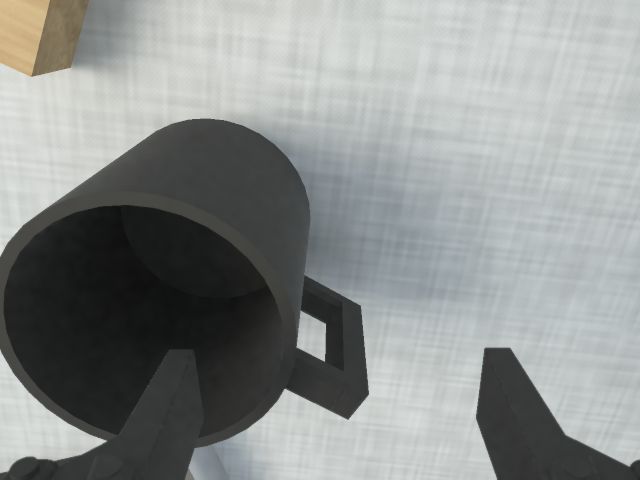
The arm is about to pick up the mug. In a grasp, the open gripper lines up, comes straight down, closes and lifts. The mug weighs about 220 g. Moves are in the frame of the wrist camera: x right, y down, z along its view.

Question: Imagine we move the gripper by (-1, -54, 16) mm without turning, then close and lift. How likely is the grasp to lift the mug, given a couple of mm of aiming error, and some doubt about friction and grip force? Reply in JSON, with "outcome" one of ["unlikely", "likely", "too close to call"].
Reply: {"outcome": "unlikely"}

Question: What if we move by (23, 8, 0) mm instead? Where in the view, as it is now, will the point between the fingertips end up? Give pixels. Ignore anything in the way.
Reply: (429, 415)
